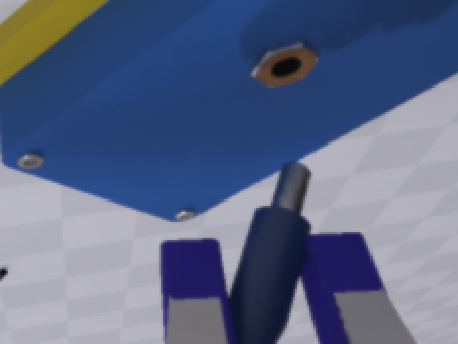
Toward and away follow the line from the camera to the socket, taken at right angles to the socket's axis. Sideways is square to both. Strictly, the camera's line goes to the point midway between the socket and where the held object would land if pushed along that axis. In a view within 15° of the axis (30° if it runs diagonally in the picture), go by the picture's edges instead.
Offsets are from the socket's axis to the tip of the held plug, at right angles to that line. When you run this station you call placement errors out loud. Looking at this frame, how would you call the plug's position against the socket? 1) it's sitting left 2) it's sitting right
1

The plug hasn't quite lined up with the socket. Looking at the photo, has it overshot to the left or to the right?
It has overshot to the left.

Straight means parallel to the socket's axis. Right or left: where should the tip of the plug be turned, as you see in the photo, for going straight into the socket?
left

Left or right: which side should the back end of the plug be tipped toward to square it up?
Right

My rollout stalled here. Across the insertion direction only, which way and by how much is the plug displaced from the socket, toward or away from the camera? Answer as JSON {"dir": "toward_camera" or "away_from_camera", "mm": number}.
{"dir": "away_from_camera", "mm": 4}

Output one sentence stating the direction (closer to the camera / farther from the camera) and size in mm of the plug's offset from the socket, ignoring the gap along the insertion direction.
The plug is 4 mm farther from the camera.
